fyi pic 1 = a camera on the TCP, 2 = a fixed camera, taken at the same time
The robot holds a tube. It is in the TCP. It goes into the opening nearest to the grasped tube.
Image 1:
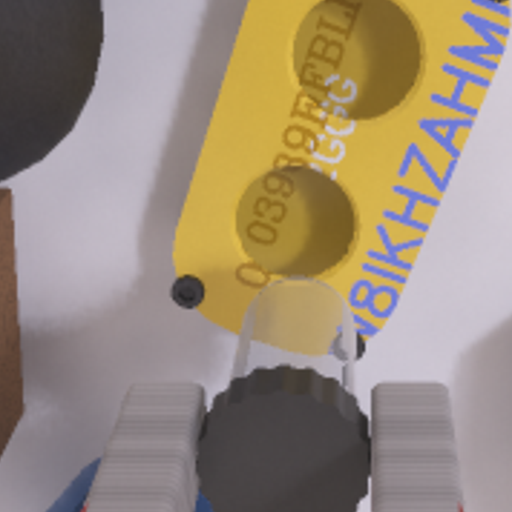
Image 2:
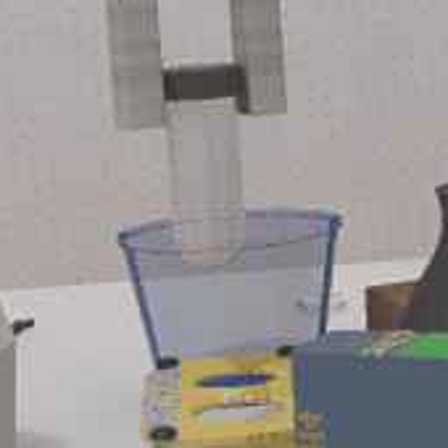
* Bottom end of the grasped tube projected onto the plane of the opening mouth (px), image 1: (308, 250)
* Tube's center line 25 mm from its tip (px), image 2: (205, 170)
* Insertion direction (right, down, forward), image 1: [0.00, -0.50, 0.86]
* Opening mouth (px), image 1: (295, 226)
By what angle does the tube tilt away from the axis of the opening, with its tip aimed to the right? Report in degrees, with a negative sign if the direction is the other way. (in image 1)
0
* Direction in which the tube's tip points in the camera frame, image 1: [0.00, -0.49, 0.87]
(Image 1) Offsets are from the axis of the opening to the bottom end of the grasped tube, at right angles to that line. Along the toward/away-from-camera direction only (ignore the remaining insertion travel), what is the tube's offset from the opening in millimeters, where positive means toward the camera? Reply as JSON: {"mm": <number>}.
{"mm": -4.3}
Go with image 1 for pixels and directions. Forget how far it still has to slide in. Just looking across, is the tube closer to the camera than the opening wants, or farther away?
farther away
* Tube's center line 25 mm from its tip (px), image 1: (293, 377)
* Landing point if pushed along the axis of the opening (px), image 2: (220, 374)
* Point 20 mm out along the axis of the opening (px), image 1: (288, 266)
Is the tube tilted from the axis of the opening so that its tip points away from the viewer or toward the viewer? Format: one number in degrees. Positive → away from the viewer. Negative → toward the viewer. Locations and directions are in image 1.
1
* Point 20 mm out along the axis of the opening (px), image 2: (230, 298)
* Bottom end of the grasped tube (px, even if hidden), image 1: (301, 311)
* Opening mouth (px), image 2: (236, 376)
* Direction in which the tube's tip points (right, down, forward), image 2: [0.07, 1.00, 0.05]
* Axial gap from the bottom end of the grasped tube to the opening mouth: 27.9 mm
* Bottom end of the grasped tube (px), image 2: (212, 267)
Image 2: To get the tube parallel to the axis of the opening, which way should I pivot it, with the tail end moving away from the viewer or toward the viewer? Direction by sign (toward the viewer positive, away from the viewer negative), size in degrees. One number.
-1
